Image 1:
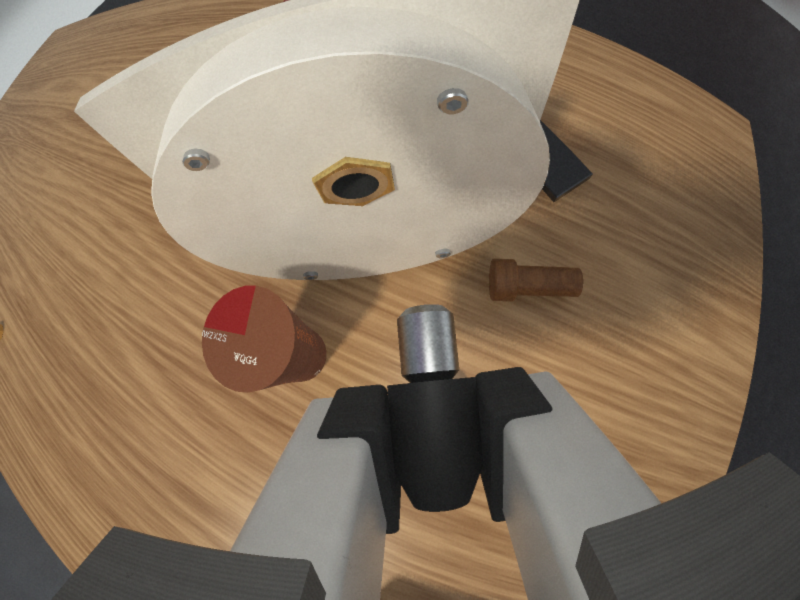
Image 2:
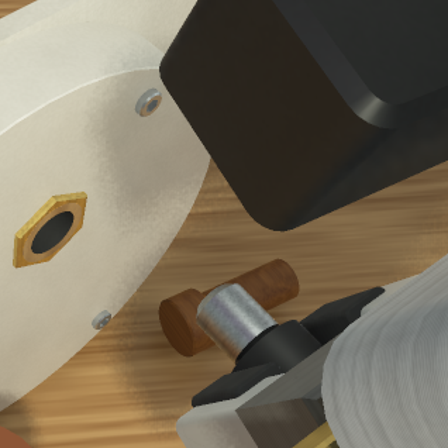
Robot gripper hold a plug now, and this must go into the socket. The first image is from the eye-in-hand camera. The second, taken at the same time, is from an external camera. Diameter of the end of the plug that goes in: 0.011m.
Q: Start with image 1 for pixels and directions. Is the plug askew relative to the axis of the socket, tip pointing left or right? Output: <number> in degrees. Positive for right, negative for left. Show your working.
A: Tip at (424, 309)
30 mm back along its center line: (438, 465)
If it were straight, that would be at (448, 463)
The difference has a component of 9.7 px left
At about 5.35 px/mm, that's 9.7 / 5.35 = 1.8 mm
Its back end leans asin(1.8 / 30) = 3° that way, so its tip points right
Answer: 3
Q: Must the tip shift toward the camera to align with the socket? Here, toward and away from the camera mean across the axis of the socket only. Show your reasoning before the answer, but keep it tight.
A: Image 1: tip at (424, 309), socket at (355, 186)
Image 2: tip at (212, 298), socket at (52, 232)
Let g be the gap along the axis, d the offset away from image 1's camera, and s the offset to the right in image 1
s ≈ 10.9 mm
In image 1 it looks 24.4 mm out along the axis: 0.84 g + 0.54 d - 0.04 s = 24.4
In image 2 it looks -12.6 mm across the axis (down is positive): 0.53 d - 0.85 s = -12.6
Solving: g = 33.6 mm, d = -6.3 mm
Answer: No
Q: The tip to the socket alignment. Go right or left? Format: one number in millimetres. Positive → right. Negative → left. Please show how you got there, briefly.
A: Tip at (424, 309), socket at (355, 186)
Gap along the axis ≈ 33.6 mm
Pushed straight in, it lands at (399, 165)
Its miss has a component of 47.0 px right
Scale that way ≈ 4.29 px/mm
Offset = 47.0 / 4.29 = 11.0 mm
Answer: -11.0
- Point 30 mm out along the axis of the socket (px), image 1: (369, 306)
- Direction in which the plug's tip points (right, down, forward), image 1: [-0.08, -0.97, 0.24]
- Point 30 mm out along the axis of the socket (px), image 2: (152, 331)
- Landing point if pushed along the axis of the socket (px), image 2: (96, 190)
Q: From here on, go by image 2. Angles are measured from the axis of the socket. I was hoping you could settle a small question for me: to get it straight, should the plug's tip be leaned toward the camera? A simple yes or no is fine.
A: Yes
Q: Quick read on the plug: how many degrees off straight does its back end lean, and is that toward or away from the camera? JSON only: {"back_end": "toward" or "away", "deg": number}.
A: {"back_end": "toward", "deg": 2}
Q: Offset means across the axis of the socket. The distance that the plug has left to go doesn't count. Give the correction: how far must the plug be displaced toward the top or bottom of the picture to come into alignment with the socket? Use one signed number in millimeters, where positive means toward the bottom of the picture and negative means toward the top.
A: +12.6 mm
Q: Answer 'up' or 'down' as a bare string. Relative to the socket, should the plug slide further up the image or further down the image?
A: down
